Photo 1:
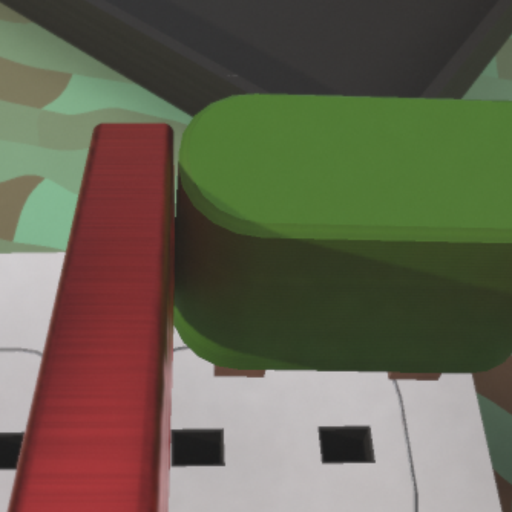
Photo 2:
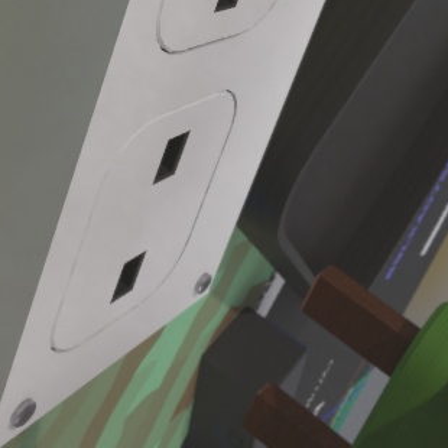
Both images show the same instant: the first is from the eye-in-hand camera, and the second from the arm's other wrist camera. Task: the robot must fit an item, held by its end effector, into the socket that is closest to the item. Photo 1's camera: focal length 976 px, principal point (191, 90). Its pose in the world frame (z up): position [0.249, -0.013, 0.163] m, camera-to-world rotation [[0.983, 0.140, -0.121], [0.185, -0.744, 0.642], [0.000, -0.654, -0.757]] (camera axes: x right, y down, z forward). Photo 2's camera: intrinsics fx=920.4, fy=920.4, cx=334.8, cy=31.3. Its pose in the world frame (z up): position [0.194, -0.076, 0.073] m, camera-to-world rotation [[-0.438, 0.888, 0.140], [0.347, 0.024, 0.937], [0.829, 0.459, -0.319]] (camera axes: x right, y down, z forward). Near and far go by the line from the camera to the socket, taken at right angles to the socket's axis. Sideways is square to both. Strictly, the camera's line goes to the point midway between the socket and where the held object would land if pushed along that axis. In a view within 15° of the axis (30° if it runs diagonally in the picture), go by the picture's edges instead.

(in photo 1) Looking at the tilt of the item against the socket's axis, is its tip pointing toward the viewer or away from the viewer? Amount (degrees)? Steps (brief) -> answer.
If it were straight, the item would be seen about 26° from end-on
It's seen about 26° from end-on
Its rear end leans 26 - 26 = 0°
=> 0 degrees
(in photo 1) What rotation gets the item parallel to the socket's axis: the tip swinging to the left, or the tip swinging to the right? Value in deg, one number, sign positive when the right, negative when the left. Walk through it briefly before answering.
Tip at (324, 365)
30 mm back along its center line: (366, 243)
If it were straight, that would be at (354, 238)
The difference has a component of 13.4 px to the right
At about 9.81 px/mm, that's 13.4 / 9.81 = 1.4 mm
Its rear end leans asin(1.4 / 30) = 3° that way, so its tip points to the left
=> 3
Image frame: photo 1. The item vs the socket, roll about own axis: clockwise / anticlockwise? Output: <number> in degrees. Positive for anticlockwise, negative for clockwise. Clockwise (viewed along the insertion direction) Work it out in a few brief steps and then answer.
Across its tip, its midline runs from (213, 363) to (434, 367)
Matched to the socket, that would run from (213, 365) to (434, 365)
So it's rolled about 1° clockwise
=> -1
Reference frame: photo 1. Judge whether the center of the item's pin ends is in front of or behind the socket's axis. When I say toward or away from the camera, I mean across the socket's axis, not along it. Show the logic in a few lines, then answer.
Photo 1: tip at (324, 365), socket at (272, 445)
Photo 2: tip at (283, 345), socket at (149, 218)
Let g be the gap along the axis, d the offset away from photo 1's camera, and s the offset to the right in photo 1
s ≈ 4.8 mm
In photo 1 it looks 10.9 mm out along the axis: 0.36 g + 0.93 d - 0.04 s = 10.9
In photo 2 it looks 25.8 mm out along the axis: 0.93 g + 0.35 d + 0.14 s = 25.8
Solving: g = 26.4 mm, d = 1.7 mm
=> Behind
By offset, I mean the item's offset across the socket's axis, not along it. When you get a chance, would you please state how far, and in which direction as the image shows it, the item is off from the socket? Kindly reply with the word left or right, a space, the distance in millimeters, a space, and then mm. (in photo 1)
right 4.8 mm
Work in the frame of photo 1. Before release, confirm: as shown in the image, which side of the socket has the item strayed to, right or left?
Right
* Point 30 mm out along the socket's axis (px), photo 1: (287, 355)
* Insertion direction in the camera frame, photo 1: [0.00, 0.65, 0.76]
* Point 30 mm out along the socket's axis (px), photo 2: (315, 332)
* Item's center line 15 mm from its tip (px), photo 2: (370, 412)
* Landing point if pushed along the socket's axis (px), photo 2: (140, 245)
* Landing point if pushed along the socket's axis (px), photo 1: (305, 443)
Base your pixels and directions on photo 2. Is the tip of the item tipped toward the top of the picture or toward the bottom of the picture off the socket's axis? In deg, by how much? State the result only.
Up, 3 degrees
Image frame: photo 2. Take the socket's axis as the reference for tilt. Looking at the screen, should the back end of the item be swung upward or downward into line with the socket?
upward
